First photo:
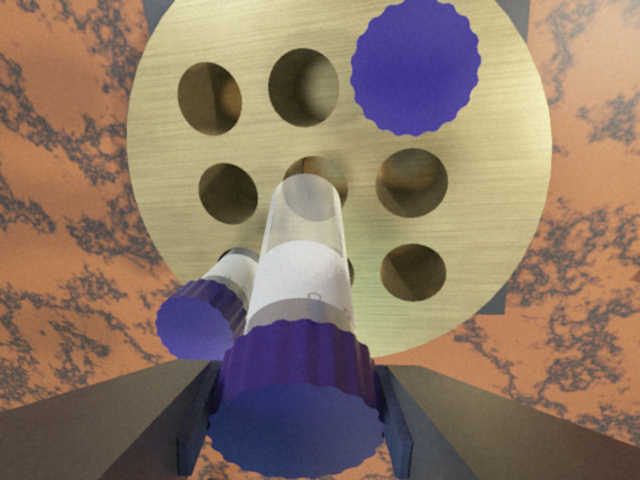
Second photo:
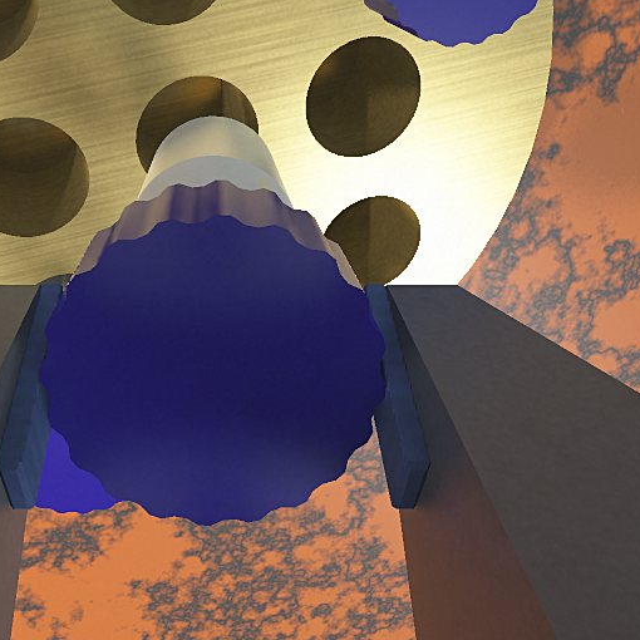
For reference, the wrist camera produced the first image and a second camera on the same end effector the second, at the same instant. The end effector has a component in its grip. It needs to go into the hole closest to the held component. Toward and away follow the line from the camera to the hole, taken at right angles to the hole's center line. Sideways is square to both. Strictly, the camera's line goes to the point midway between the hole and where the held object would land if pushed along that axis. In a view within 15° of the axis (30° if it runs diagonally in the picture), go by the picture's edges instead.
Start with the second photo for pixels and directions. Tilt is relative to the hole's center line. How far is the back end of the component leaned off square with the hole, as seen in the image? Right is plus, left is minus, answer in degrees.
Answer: -6°
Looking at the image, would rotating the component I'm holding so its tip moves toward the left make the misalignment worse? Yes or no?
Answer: No
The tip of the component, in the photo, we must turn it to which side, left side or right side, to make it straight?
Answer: left
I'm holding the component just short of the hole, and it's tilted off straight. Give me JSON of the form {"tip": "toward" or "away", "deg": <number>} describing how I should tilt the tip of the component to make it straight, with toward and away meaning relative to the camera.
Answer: {"tip": "toward", "deg": 16}
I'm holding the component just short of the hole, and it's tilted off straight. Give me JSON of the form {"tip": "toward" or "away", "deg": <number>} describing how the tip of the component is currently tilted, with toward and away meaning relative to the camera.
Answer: {"tip": "away", "deg": 16}
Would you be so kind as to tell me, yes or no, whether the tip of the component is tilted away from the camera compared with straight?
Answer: Yes
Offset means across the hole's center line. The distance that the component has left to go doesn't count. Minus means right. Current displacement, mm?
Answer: 1.5 mm
